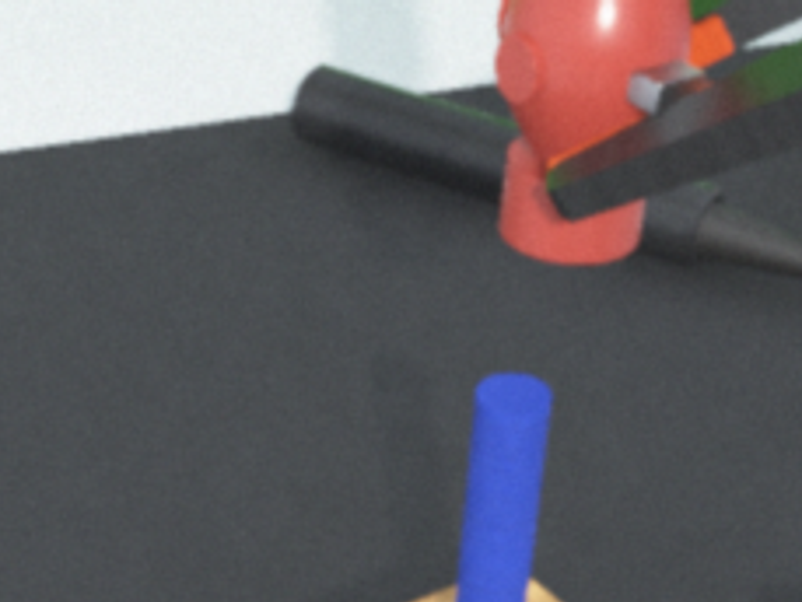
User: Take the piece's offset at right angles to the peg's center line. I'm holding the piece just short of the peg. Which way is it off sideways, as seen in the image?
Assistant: Right.
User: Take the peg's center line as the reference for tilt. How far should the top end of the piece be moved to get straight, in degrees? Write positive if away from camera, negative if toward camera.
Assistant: -4°
